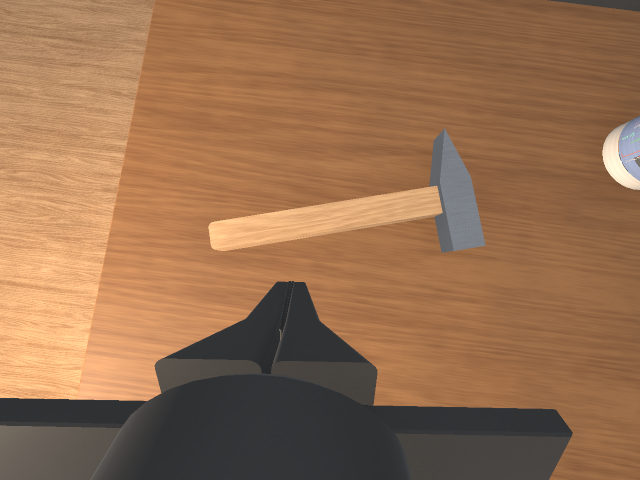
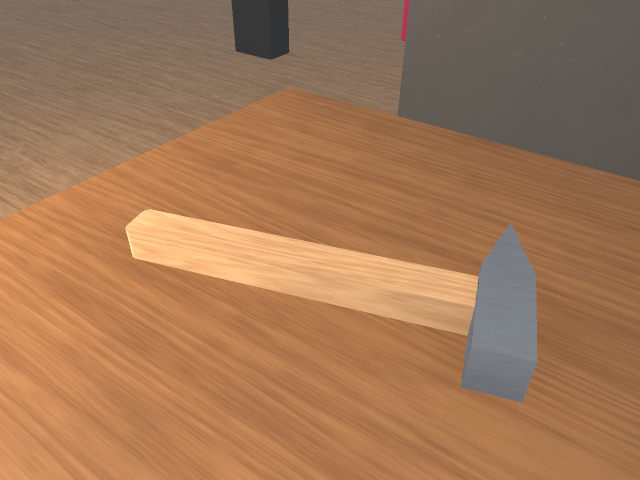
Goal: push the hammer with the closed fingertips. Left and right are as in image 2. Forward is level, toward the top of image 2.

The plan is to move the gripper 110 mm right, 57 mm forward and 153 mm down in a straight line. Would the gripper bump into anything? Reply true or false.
false
